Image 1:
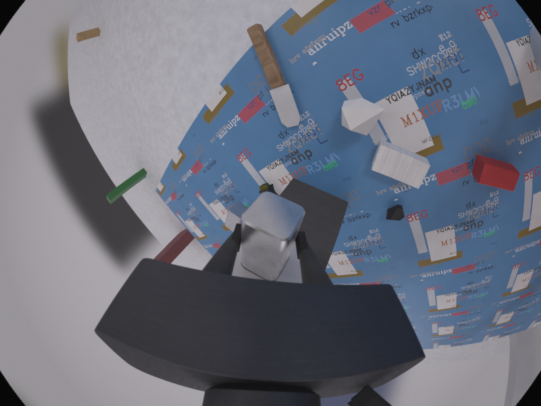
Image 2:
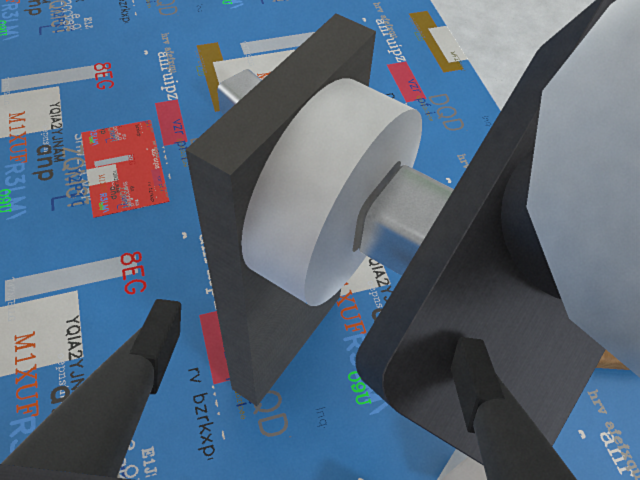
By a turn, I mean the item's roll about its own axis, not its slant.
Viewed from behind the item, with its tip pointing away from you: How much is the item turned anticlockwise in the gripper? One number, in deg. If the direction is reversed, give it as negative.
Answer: -24
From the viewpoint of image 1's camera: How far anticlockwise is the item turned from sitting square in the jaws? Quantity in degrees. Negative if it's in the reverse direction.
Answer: -24
